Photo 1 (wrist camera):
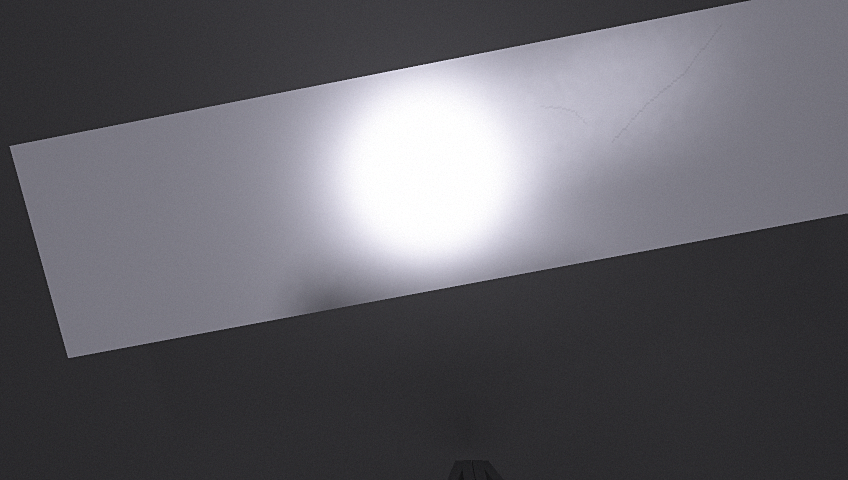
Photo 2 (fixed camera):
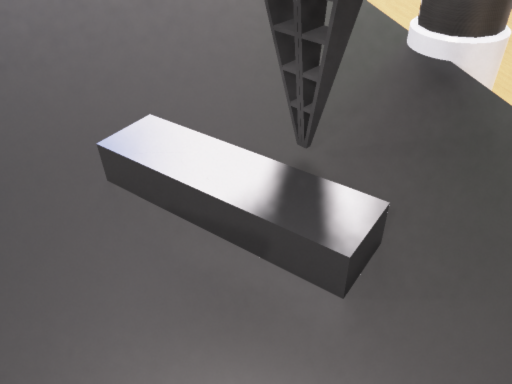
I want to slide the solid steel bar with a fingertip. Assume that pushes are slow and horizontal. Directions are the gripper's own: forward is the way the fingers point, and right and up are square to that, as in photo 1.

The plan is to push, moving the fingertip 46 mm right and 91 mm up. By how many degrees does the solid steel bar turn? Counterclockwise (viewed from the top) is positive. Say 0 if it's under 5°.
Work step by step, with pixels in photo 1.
The push goes from (471, 468) to (683, 67).
In photo 1, it goes mostly up.
The center of mass is at (443, 176).
The push's line passes right of the center of mass.
Pushing up, right of the center of mass, turns it counterclockwise.
Answer: 23
